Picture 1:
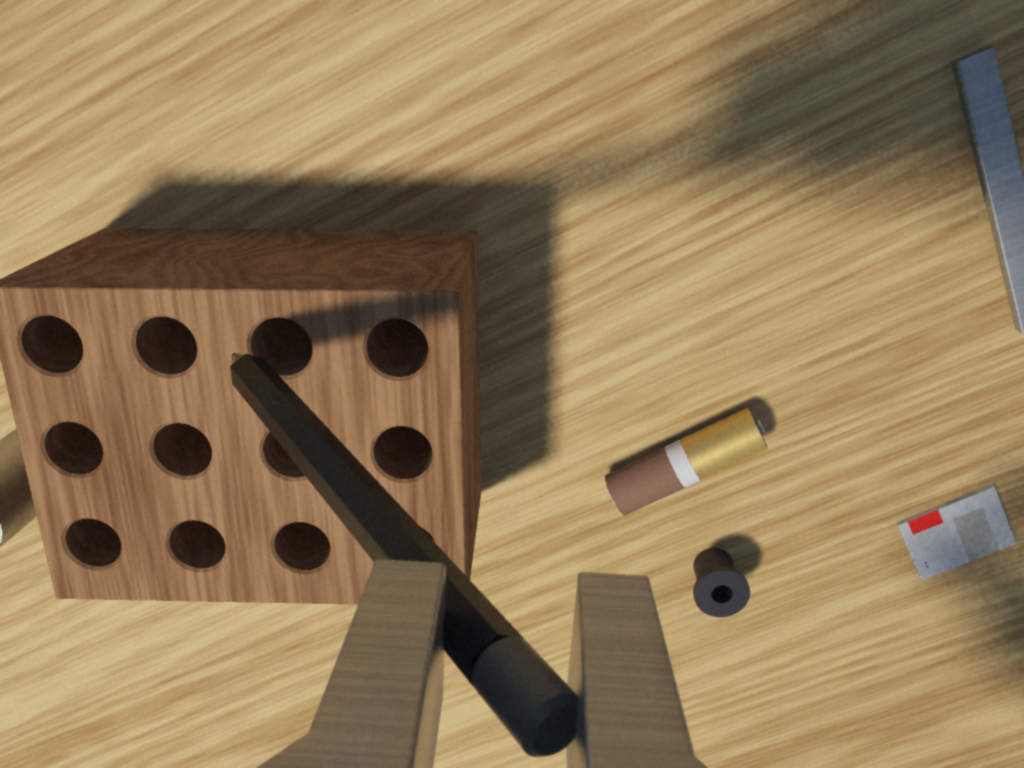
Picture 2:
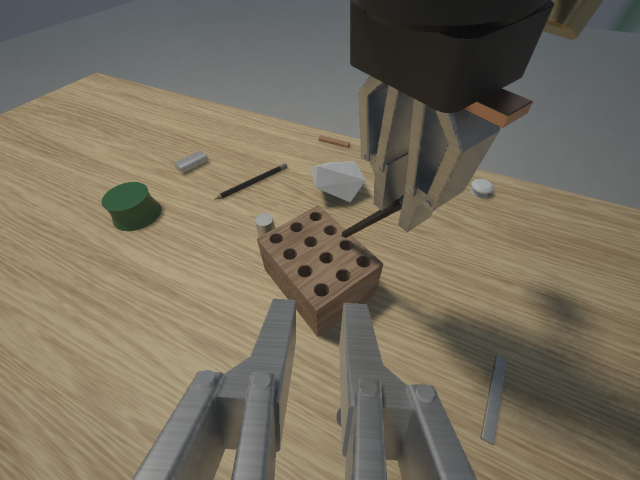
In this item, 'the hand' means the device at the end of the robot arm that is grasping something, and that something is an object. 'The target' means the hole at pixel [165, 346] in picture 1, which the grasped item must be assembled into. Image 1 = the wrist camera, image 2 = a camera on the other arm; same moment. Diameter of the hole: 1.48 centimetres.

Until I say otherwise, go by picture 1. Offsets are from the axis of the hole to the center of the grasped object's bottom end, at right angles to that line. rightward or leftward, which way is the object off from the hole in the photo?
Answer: rightward
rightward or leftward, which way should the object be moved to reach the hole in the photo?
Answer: leftward
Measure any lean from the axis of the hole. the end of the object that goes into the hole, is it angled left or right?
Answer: left
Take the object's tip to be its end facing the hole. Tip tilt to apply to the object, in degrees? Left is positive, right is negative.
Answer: -33°
